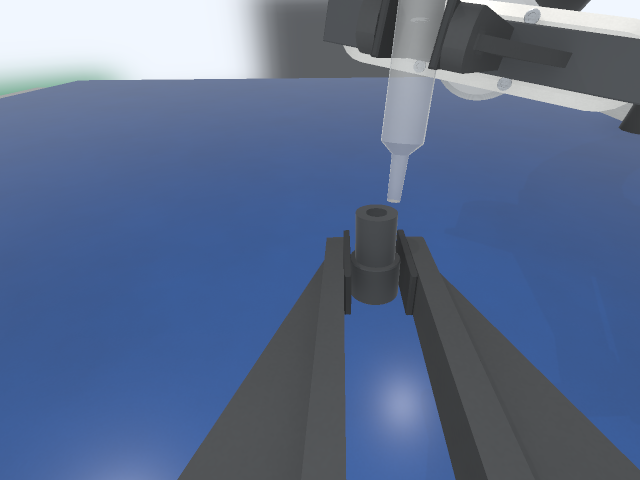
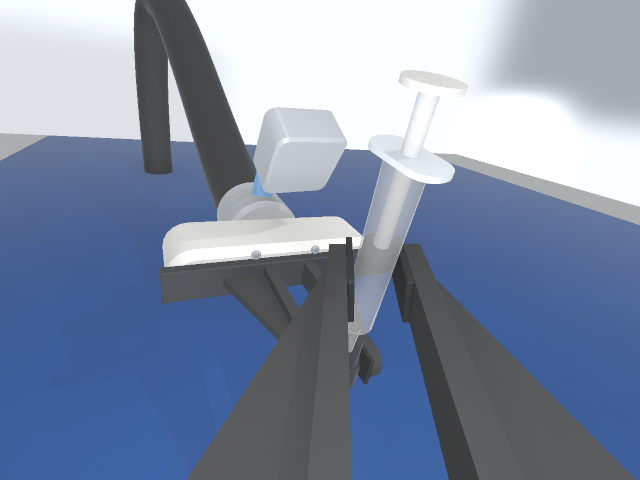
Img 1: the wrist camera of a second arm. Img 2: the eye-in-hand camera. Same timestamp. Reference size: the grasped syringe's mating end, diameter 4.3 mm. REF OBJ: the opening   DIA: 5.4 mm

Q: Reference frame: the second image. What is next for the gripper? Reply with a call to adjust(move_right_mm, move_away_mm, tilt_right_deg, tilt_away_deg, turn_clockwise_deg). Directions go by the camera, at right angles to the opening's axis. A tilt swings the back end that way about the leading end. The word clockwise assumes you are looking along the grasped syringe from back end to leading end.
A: adjust(-0.3, 8.0, -1, 10, 0)
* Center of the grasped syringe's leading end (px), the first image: (393,201)
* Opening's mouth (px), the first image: (376,212)
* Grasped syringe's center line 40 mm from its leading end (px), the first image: (419,27)
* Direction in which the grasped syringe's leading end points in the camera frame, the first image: [-0.06, 0.93, 0.36]
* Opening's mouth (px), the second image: (351,333)
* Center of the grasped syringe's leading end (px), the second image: (347,348)
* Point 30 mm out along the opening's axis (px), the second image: (370,267)
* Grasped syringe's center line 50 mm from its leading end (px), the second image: (383,236)
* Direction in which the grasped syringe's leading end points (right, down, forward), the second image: [-0.13, 0.78, 0.61]
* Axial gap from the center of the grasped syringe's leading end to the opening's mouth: 0 mm
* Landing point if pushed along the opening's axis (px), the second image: (347,349)
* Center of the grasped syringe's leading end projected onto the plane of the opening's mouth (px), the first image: (393,202)

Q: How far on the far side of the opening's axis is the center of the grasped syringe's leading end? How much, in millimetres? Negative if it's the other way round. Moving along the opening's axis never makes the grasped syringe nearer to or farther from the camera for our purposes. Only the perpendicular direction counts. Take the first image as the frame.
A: 7

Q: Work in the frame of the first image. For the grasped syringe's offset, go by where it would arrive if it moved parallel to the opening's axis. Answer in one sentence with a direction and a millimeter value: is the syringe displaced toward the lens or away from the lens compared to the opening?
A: It is displaced 7 mm away from the lens.

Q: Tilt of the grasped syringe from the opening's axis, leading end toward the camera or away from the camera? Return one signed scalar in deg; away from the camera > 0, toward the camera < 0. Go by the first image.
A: -8

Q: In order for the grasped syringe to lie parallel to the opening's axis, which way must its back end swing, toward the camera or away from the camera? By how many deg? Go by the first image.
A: Toward, 8 degrees
